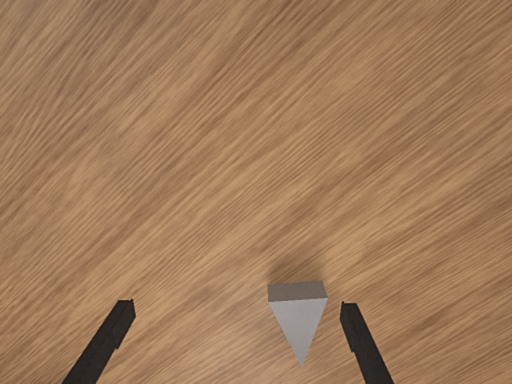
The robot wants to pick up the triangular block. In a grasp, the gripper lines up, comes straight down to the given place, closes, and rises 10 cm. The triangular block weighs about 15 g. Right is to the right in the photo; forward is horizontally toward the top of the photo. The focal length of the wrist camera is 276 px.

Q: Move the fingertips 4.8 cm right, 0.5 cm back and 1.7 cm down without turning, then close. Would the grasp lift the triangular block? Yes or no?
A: No
